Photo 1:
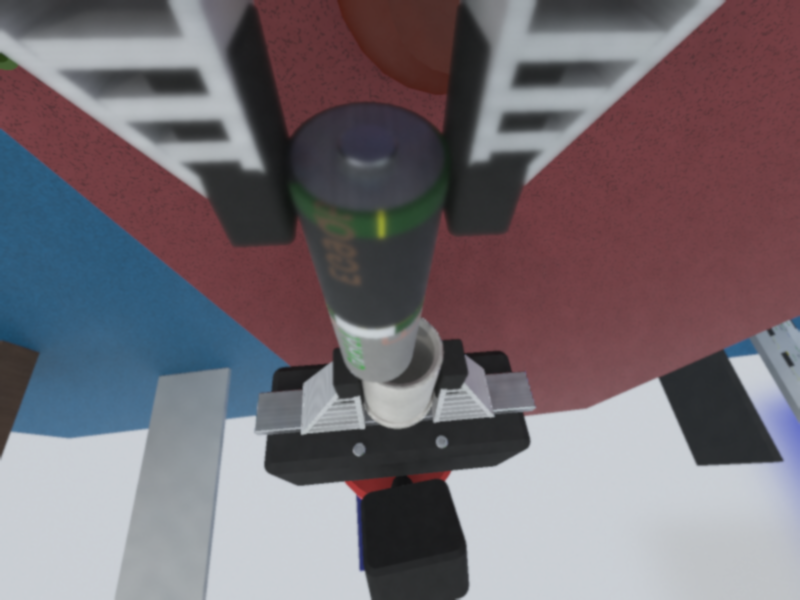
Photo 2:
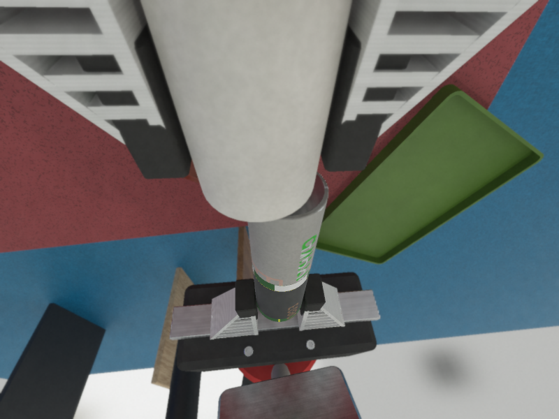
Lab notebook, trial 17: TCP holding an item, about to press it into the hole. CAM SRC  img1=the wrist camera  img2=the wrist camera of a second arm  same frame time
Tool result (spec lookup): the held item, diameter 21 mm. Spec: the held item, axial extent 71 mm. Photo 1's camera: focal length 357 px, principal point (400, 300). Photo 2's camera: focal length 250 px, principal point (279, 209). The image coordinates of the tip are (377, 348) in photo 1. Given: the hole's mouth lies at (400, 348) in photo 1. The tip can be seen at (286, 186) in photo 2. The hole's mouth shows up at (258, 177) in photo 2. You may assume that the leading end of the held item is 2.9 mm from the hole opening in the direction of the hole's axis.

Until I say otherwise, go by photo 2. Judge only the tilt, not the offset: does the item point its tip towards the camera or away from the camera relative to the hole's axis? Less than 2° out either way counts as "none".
Away
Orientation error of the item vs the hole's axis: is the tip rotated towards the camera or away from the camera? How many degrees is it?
4.4° away
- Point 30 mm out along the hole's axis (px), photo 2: (261, 240)
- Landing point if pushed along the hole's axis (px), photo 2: (287, 177)
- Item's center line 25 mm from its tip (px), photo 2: (282, 242)
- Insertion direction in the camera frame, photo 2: [0.03, -0.60, -0.80]
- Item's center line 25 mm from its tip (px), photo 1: (376, 311)
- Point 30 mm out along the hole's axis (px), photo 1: (403, 295)
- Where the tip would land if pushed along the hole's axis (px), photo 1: (378, 352)
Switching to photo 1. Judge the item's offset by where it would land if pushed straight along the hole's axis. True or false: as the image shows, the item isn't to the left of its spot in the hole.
False
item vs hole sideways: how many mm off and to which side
7 mm, left
